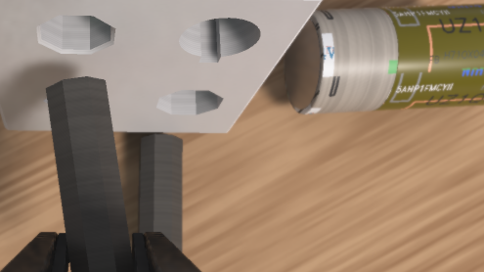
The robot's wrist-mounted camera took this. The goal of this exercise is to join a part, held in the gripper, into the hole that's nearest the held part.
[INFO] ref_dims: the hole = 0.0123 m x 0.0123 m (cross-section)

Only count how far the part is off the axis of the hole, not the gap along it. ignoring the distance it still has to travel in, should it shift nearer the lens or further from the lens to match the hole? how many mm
nearer the lens, 6 mm
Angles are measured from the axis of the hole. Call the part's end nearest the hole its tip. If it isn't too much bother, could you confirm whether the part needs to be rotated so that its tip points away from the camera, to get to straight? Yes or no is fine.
Yes
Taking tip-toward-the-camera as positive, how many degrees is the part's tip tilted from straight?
5 degrees
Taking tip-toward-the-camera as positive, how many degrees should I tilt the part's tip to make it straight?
-5 degrees
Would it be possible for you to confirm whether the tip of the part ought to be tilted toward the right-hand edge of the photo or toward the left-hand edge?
It ought to be tilted toward the right-hand edge.
